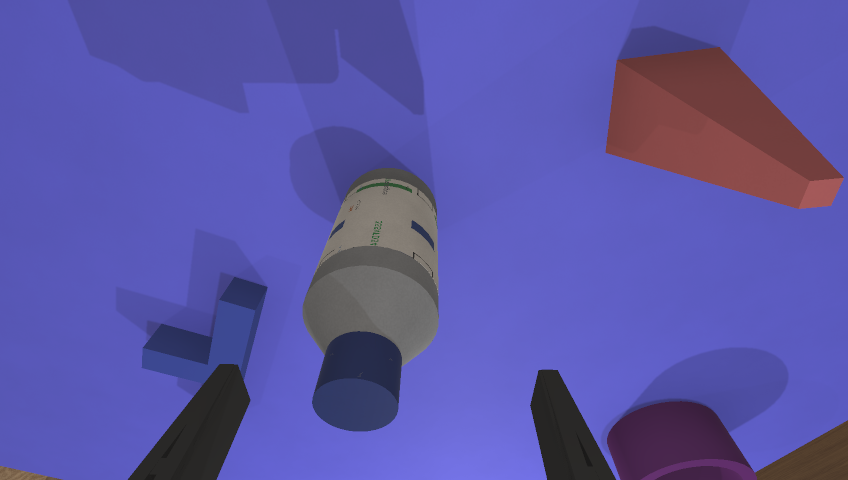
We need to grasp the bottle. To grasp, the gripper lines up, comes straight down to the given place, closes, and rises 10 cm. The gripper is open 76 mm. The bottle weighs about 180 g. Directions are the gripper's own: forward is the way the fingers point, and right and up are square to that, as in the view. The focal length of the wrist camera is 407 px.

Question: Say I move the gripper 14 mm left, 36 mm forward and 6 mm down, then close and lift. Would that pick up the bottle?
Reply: No
